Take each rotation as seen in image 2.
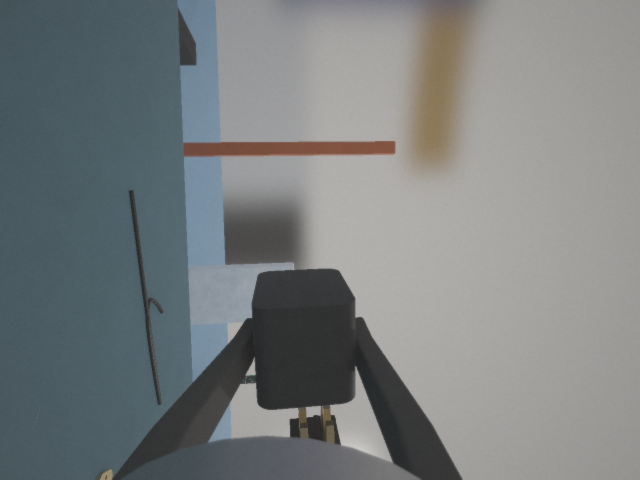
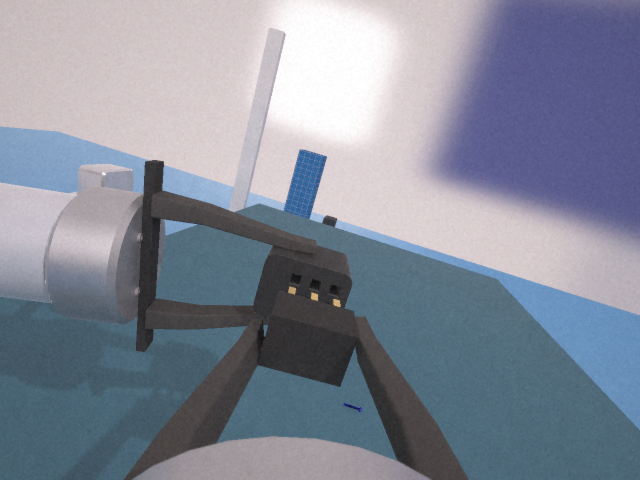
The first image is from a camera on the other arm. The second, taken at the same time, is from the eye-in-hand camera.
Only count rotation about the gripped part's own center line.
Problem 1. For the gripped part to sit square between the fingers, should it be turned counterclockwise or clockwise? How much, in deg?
18° counterclockwise
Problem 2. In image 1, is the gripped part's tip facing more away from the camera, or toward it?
toward
